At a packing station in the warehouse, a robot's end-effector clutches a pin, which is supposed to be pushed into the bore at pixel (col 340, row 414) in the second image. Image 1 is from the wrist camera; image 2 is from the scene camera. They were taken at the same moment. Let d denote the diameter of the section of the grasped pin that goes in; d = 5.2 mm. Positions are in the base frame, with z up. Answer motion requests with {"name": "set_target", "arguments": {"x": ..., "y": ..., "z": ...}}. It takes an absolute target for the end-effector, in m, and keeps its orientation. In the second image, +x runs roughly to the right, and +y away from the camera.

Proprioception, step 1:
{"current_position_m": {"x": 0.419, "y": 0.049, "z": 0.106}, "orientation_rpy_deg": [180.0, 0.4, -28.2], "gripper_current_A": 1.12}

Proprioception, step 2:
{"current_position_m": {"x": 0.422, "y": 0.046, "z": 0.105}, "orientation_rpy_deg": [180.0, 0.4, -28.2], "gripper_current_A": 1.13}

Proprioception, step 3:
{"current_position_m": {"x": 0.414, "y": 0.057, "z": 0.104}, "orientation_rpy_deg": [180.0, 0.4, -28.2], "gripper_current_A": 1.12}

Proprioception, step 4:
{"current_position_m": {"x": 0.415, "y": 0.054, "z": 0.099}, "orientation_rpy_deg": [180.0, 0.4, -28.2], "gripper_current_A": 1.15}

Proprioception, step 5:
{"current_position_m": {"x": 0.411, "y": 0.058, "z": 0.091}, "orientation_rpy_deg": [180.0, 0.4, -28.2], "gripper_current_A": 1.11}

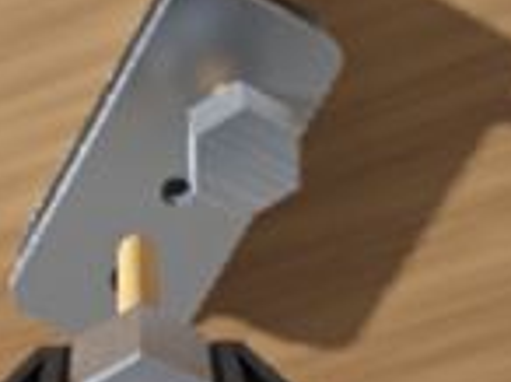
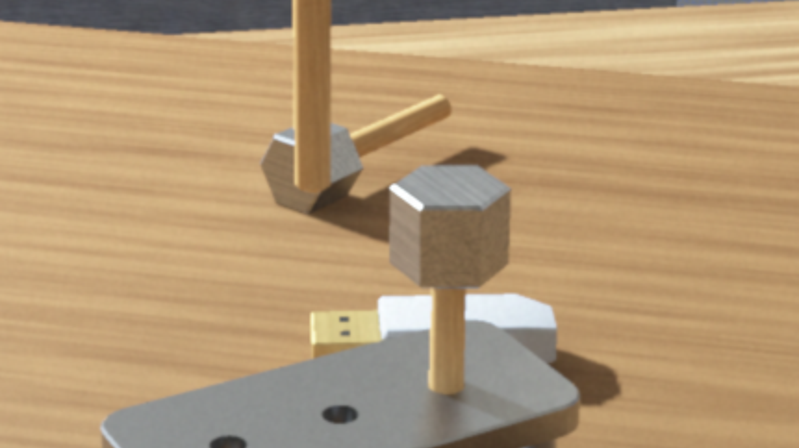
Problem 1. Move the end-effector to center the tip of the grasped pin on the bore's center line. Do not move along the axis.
{"name": "set_target", "arguments": {"x": 0.415, "y": 0.052, "z": 0.091}}
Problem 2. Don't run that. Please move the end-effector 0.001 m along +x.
{"name": "set_target", "arguments": {"x": 0.412, "y": 0.058, "z": 0.091}}
